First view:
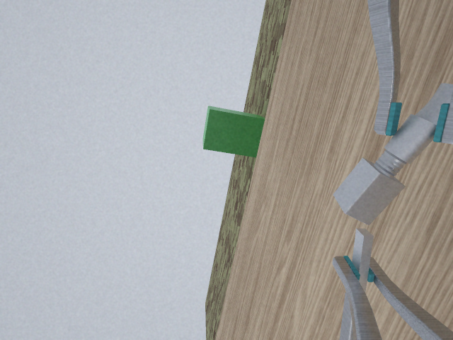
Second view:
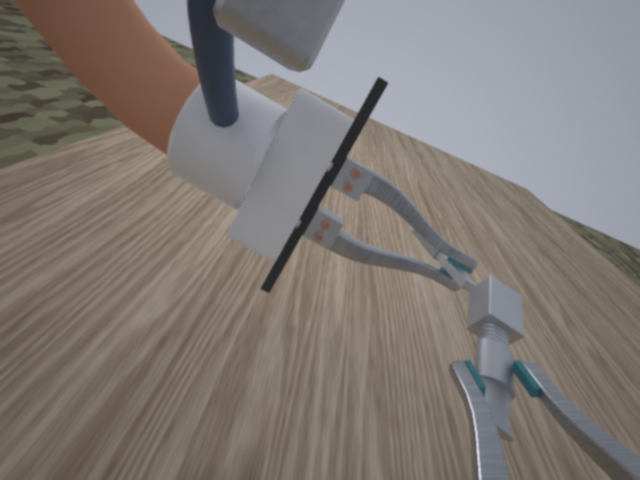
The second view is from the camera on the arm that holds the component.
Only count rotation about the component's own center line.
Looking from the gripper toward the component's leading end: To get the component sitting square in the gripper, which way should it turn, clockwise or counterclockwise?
counterclockwise
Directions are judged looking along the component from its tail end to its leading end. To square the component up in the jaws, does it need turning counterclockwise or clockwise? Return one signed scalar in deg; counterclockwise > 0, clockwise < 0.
26
